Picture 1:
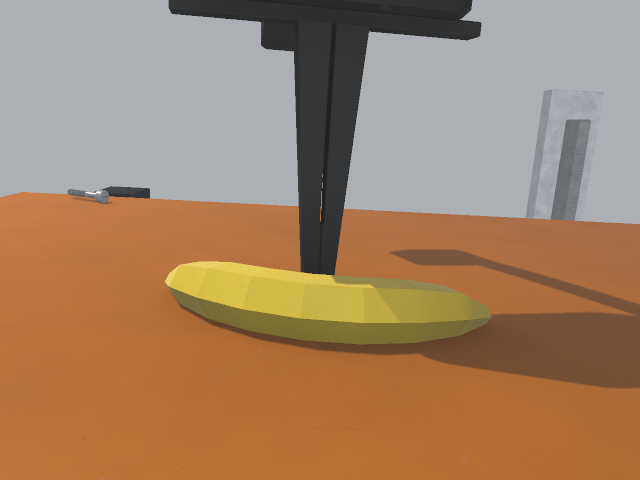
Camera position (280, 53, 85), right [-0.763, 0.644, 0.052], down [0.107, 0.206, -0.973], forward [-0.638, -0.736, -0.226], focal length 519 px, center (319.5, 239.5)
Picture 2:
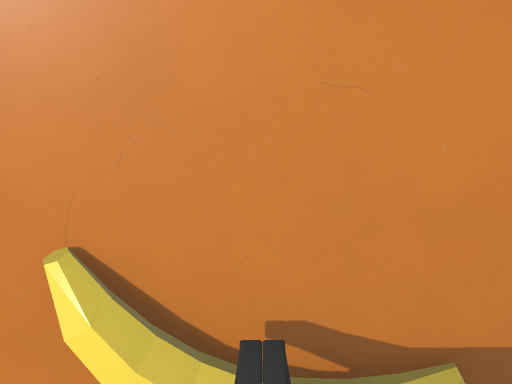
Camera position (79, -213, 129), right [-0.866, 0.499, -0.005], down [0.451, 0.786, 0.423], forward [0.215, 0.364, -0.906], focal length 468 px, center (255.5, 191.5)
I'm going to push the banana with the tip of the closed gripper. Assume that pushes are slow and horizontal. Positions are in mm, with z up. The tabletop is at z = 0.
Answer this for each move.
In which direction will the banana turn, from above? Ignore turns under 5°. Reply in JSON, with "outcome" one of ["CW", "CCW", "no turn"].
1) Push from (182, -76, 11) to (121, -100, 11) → {"outcome": "CCW"}
